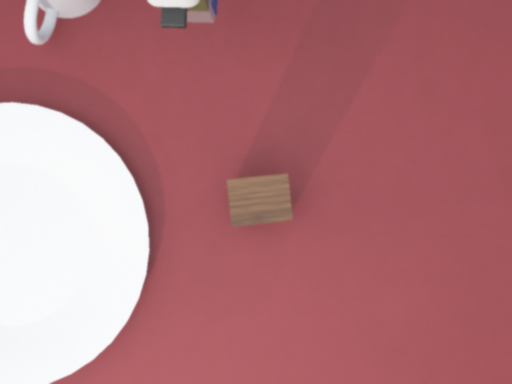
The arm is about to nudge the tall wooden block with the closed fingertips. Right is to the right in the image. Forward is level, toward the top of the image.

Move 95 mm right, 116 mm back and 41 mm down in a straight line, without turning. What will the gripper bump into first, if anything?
Nothing
